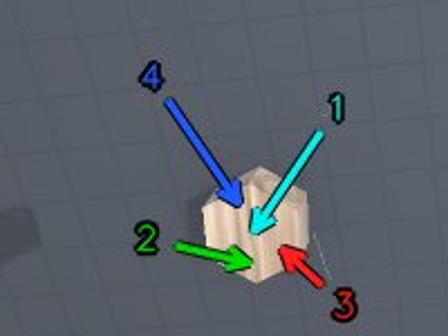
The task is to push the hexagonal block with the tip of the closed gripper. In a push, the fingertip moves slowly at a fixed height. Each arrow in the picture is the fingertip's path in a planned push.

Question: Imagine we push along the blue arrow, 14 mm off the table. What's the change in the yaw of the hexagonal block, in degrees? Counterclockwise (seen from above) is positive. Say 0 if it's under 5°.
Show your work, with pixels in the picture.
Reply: The push goes from (169, 102) to (238, 202).
In the picture, it goes mostly down.
The center of mass is at (258, 224). Projected to the push's height, it's at (256, 228).
The push's line passes through the center of mass.
Pushing down, through the center of mass, slides it with almost no turn.
Answer: 0
